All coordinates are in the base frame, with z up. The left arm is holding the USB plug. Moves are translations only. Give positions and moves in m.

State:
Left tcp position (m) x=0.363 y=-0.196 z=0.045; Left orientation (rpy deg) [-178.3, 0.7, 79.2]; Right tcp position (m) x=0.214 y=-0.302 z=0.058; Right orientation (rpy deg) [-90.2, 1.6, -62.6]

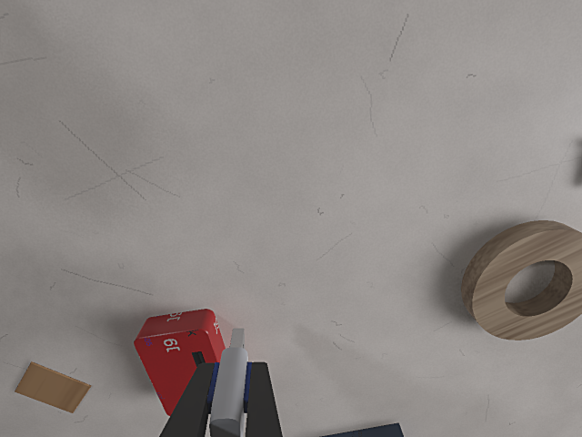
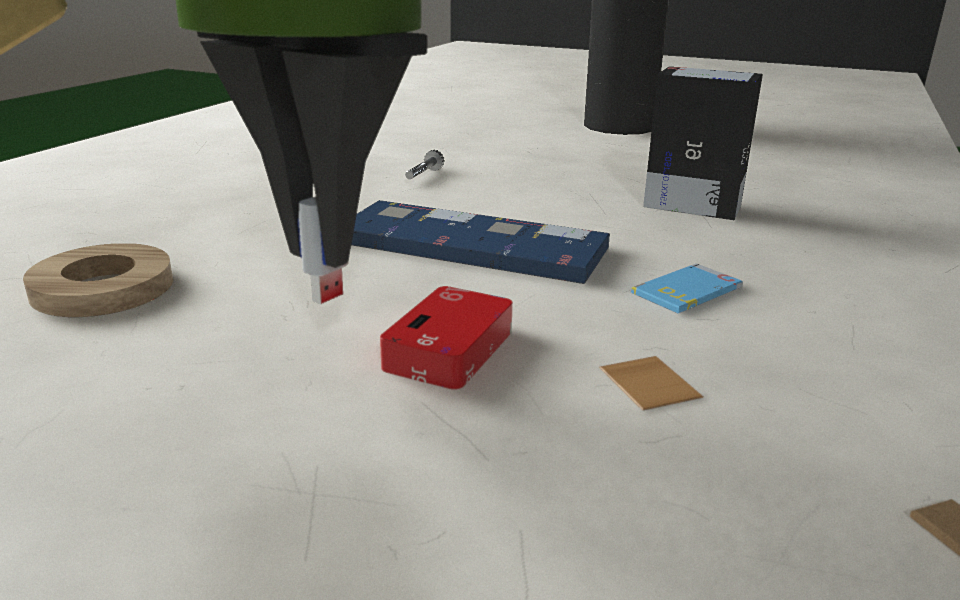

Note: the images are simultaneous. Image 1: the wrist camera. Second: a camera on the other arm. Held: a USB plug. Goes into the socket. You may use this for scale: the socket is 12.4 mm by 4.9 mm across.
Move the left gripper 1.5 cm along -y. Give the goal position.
x=0.363 y=-0.211 z=0.045

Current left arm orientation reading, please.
[-178.3, 0.7, 79.2]
